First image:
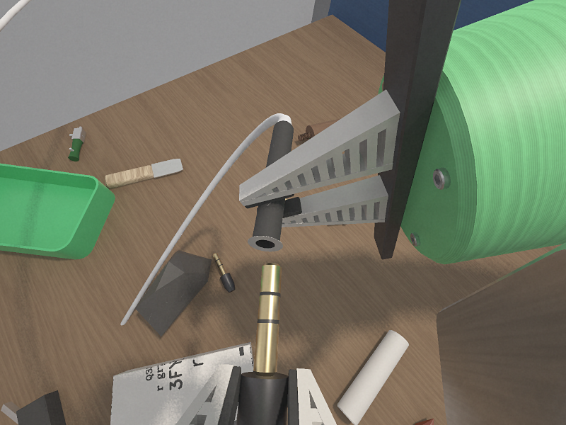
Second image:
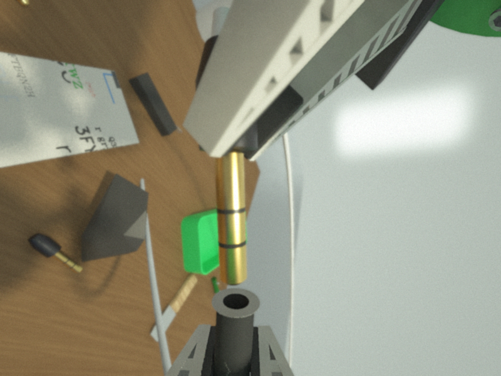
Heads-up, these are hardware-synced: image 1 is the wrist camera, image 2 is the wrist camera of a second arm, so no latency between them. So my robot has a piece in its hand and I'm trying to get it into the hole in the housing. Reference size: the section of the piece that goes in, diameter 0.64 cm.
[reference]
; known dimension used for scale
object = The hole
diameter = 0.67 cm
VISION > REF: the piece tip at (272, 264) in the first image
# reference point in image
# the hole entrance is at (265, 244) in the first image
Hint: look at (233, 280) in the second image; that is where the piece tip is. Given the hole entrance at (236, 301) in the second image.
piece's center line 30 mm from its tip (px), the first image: (264, 375)
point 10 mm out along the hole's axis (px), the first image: (260, 272)
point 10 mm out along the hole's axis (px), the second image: (238, 263)
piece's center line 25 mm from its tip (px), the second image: (229, 173)
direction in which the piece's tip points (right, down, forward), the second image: [0.03, 0.99, 0.13]
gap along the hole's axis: 7 mm
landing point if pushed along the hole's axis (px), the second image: (232, 309)
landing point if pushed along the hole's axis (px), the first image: (274, 244)
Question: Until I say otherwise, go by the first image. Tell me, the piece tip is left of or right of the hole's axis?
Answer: right
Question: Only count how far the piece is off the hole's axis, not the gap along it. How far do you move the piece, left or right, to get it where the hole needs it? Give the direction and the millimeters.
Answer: 3 mm left
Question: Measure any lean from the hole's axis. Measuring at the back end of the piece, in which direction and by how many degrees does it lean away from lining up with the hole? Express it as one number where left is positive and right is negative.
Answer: -4.1°
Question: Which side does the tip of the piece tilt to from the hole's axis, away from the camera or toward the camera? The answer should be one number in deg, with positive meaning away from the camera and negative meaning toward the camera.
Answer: -3.8
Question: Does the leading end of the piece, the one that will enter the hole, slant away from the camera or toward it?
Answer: toward
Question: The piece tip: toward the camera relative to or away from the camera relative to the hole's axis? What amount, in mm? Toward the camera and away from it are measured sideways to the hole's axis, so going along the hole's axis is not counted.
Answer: toward, 1 mm
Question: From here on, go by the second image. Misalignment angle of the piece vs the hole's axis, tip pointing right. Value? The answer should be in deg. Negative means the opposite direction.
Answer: 5.2
